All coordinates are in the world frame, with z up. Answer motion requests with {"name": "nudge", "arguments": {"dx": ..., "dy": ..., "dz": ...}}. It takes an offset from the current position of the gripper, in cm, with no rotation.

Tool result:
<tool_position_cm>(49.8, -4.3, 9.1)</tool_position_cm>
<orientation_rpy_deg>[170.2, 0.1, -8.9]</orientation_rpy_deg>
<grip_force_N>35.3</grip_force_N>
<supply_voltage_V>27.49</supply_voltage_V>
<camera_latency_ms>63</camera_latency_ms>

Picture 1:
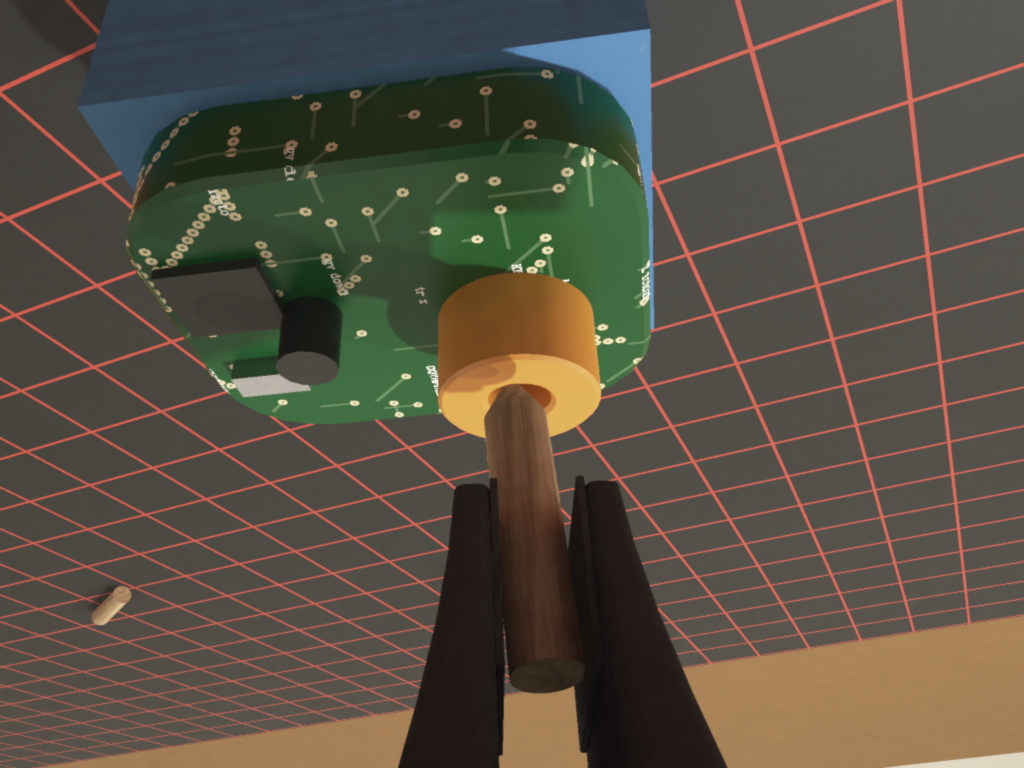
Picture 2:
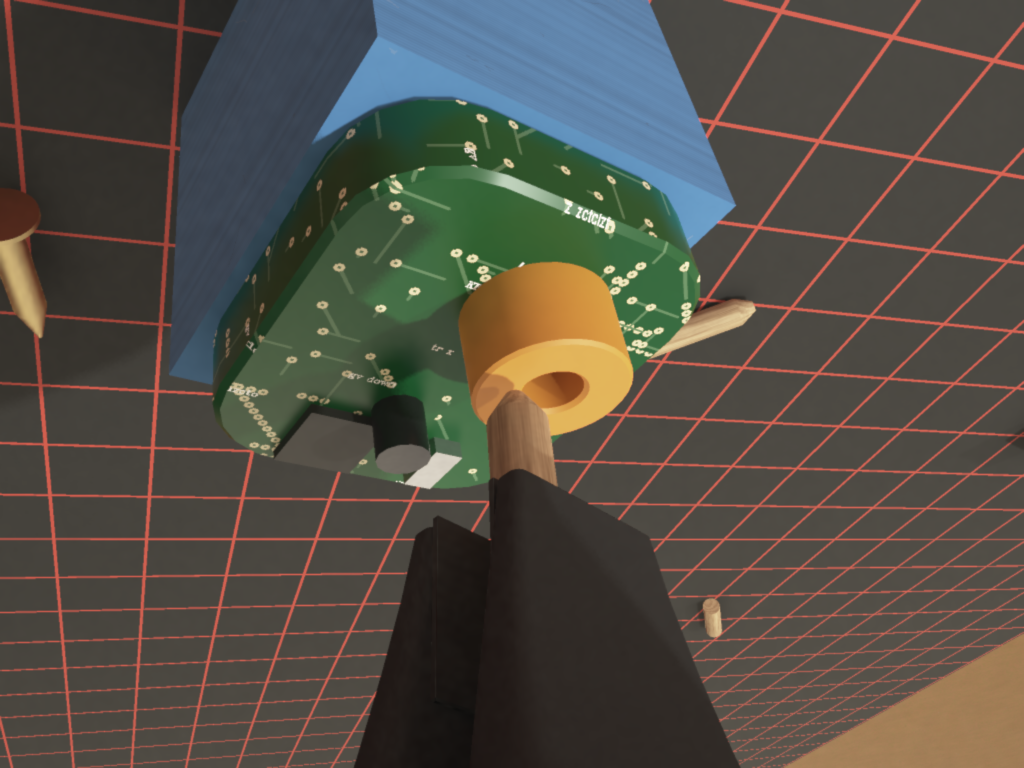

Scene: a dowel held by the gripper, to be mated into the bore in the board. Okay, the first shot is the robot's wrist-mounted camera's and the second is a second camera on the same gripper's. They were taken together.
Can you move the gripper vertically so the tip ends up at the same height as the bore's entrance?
{"name": "nudge", "arguments": {"dx": 0.0, "dy": 0.0, "dz": -0.2}}
